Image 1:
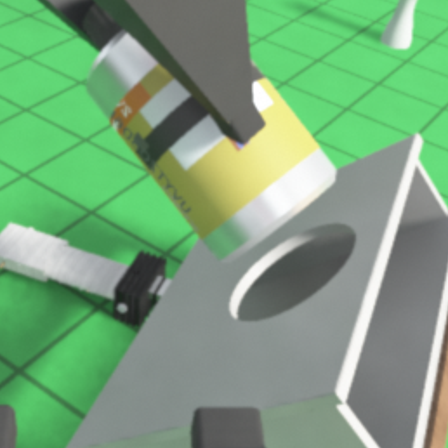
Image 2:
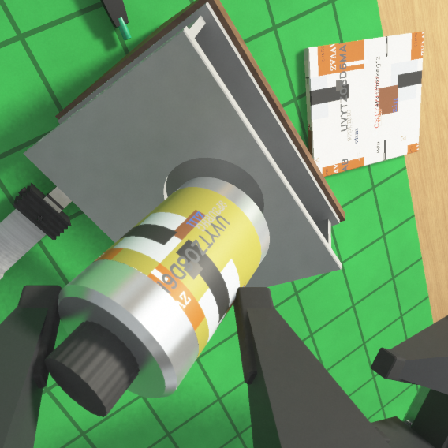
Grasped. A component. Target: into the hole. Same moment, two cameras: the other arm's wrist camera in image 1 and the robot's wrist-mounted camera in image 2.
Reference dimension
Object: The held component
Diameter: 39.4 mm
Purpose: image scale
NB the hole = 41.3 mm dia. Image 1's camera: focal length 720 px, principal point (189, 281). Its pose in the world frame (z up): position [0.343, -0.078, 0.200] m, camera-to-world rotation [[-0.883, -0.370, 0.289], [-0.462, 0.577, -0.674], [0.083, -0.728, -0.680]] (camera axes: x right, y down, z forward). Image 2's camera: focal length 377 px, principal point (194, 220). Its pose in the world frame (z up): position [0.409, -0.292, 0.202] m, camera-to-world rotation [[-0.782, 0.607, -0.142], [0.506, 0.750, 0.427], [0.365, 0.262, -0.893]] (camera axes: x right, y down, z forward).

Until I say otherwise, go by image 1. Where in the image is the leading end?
(280, 221)

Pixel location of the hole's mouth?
(290, 270)

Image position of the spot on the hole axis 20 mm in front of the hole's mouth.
(251, 216)

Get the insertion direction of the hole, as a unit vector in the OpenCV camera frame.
[0.58, 0.74, 0.34]

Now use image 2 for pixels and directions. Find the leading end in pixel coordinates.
(221, 222)

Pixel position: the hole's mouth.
(212, 201)

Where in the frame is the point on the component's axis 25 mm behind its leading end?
(184, 264)

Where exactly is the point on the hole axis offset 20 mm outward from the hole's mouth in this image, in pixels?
(201, 235)

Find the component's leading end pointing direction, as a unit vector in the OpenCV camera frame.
[0.52, -0.53, 0.67]

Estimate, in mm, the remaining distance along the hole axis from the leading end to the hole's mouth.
15.4 mm

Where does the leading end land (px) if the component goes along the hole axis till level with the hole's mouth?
(228, 196)

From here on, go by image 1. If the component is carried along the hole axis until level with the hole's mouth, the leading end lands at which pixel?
(311, 265)

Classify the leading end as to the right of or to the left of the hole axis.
right

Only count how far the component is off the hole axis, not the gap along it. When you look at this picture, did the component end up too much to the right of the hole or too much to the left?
right

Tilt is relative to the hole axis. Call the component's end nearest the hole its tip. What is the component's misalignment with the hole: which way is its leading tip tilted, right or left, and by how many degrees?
Right, 2 degrees

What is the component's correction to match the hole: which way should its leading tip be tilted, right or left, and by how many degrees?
Left, 2 degrees

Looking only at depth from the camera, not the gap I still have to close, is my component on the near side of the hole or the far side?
It's on the near side.

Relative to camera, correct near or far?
Far

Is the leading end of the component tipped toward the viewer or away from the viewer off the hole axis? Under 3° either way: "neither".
toward

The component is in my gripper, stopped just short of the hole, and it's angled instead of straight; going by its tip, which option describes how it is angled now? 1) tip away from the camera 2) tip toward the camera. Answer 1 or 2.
2

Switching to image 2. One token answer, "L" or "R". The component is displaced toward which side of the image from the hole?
R

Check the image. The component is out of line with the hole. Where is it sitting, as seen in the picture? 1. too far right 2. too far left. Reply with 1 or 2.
1
